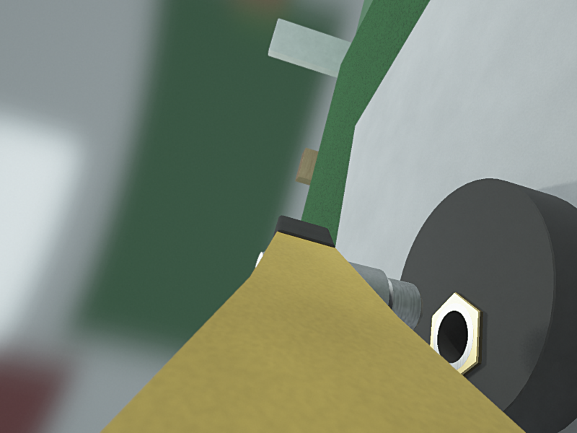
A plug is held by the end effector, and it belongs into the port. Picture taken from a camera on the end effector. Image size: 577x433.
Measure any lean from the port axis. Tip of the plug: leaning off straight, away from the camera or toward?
Away
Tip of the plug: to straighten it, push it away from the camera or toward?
Toward
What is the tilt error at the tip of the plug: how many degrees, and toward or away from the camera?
4.3° away from the camera
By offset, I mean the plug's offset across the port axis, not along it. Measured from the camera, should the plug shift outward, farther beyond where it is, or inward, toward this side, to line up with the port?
Outward
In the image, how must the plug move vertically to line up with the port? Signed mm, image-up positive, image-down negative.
-5 mm
